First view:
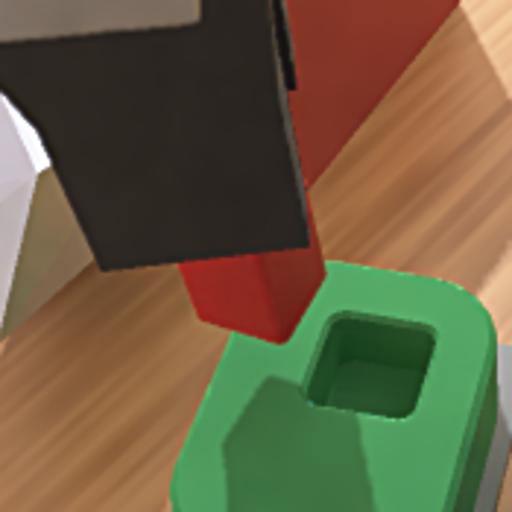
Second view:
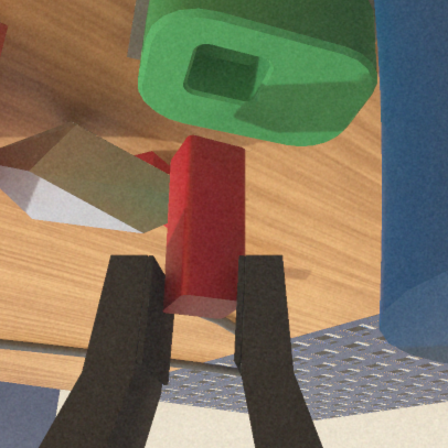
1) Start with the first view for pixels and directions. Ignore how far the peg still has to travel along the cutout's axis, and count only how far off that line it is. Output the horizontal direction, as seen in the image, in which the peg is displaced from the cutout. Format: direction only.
left

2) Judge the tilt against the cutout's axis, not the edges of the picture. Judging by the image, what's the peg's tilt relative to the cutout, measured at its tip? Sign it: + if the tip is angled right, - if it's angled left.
2°

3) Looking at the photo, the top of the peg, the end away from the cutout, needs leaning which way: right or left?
right

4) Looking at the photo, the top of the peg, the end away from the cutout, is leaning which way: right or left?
left

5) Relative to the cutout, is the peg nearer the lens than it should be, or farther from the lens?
Farther

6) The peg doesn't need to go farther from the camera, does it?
No, it doesn't.

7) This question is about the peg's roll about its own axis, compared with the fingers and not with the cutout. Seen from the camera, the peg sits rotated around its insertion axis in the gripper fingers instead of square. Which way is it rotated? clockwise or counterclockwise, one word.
clockwise

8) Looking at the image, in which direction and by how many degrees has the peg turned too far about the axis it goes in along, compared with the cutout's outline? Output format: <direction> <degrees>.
clockwise 9

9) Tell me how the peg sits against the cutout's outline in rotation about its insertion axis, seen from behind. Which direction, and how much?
Clockwise, 9 degrees

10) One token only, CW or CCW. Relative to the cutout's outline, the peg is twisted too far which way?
CW
